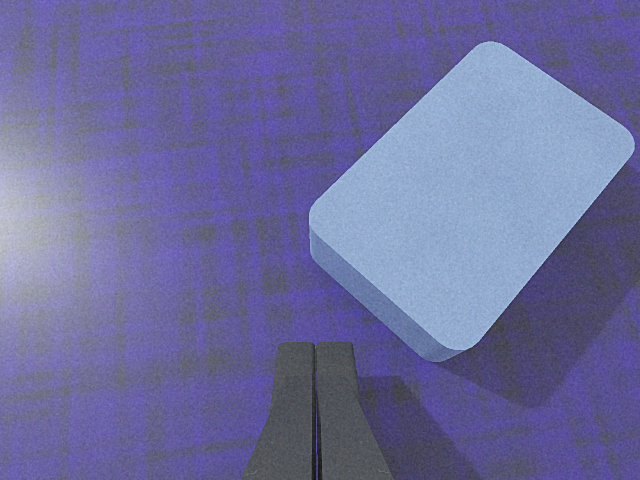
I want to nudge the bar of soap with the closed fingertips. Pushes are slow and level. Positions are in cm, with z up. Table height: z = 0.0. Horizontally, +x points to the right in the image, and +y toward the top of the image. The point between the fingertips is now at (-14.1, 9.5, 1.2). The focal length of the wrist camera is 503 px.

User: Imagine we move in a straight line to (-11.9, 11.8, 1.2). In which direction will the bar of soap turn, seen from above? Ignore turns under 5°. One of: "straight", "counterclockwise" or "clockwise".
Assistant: straight

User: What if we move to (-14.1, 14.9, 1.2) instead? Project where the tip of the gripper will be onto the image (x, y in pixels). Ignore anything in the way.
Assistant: (316, 176)

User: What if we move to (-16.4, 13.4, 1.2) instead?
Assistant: (235, 221)
